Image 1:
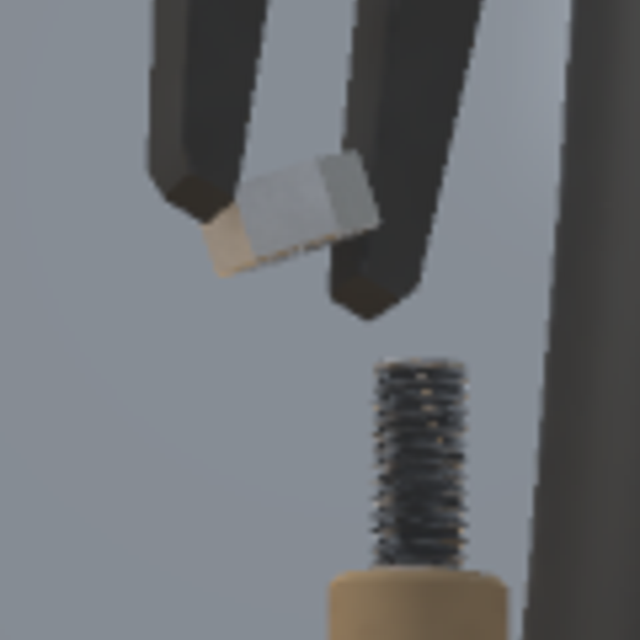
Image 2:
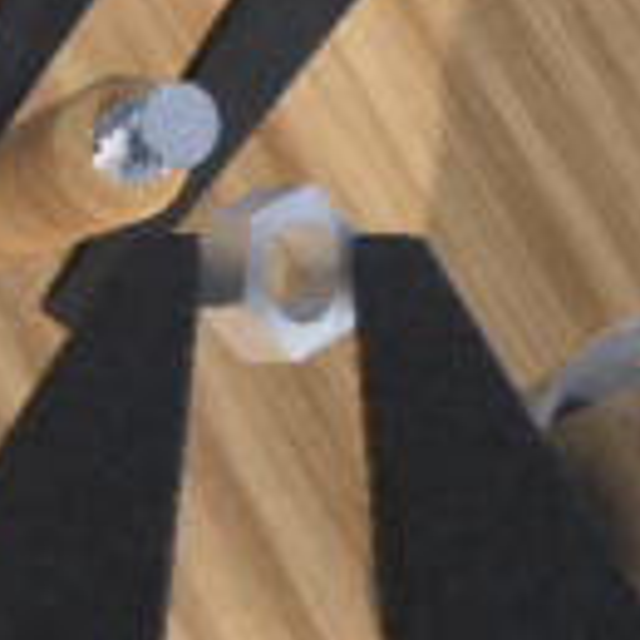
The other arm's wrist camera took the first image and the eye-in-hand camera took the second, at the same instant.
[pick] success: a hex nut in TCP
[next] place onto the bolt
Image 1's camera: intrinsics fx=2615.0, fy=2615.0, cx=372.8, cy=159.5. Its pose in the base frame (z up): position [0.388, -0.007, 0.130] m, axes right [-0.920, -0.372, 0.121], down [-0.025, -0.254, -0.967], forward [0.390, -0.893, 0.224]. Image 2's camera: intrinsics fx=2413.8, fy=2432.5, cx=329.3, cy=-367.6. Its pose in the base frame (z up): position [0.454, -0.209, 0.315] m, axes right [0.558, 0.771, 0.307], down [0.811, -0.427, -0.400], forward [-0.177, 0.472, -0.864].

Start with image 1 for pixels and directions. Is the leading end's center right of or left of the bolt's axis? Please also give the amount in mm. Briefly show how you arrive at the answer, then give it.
Leading end at [300, 252], bolt at [421, 365]
Gap along the axis ≈ 8.6 mm
Pushed straight on, it lands at [296, 385]
Its miss has a component of 123.7 px left
Scale that way ≈ 16.19 px/mm
Offset = 123.7 / 16.19 = 7.6 mm
Answer: left, 7.6 mm
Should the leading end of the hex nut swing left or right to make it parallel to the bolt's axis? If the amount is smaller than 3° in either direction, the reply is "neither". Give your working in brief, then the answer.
Leading end at [300, 252]
10 mm back along its center line: [251, 104]
If it were straight, that would be at [303, 102]
The difference has a component of 51.2 px left
At about 15.47 px/mm, that's 51.2 / 15.47 = 3.3 mm
Its tail end leans asin(3.3 / 10) = 19° that way, so its leading end points right
Answer: left
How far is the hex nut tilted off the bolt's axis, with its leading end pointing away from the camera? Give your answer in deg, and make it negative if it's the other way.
11
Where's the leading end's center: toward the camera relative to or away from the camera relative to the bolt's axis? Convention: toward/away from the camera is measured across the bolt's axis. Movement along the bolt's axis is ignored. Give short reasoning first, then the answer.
Image 1: leading end at [300, 252], bolt at [421, 365]
Image 2: leading end at [249, 273], bolt at [180, 122]
Let g be the gap along the axis, d the offset away from image 1's camera, and s the offset to the right in image 1
s ≈ -7.6 mm
In image 1 it looks 7.1 mm out along the axis: 0.98 g - 0.18 d = 7.1
In image 2 it looks 0.6 mm out along the axis: 0.34 g - 0.8 d - 0.5 s = 0.6
Solving: g = 8.7 mm, d = 7.7 mm
Answer: away
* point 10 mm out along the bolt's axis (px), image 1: [422, 204]
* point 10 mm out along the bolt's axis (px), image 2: [229, 102]
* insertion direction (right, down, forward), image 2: [-0.37, 0.31, 0.87]
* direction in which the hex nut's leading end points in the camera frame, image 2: [-0.69, 0.21, 0.69]
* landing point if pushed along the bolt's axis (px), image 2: [206, 283]
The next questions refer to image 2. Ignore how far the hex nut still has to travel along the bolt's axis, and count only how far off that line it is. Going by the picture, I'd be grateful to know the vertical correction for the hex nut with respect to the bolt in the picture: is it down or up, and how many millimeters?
Up, 10.7 mm
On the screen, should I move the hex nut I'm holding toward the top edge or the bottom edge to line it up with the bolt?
top
